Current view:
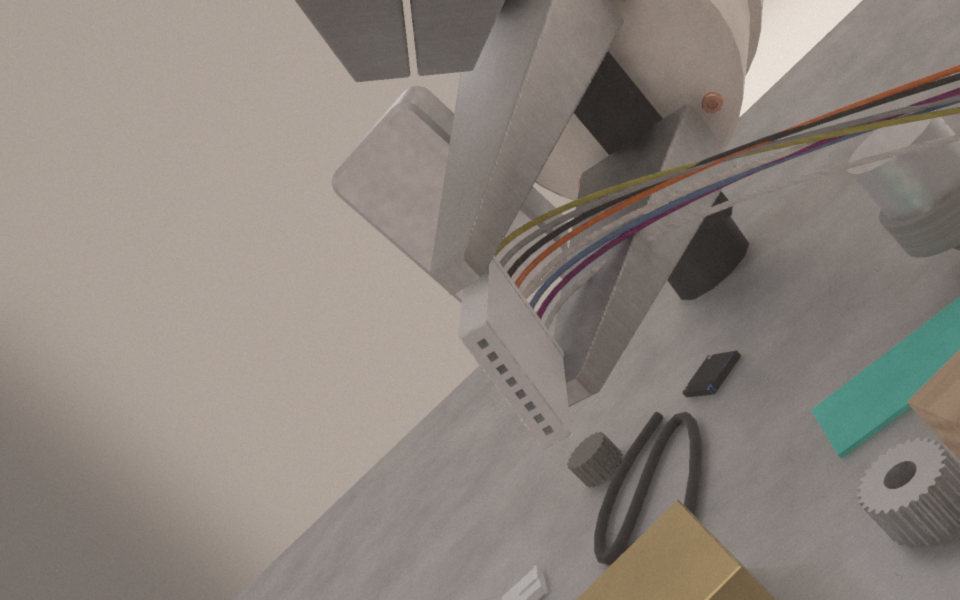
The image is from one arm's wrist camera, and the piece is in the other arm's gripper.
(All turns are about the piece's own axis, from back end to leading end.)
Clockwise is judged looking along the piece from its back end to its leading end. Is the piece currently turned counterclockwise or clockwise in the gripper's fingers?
Counterclockwise

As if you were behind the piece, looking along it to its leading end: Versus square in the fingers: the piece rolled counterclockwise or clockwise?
Counterclockwise

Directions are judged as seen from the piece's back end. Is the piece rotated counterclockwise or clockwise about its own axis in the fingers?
Counterclockwise

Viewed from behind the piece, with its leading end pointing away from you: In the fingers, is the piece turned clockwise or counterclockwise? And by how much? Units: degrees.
Counterclockwise, 7 degrees
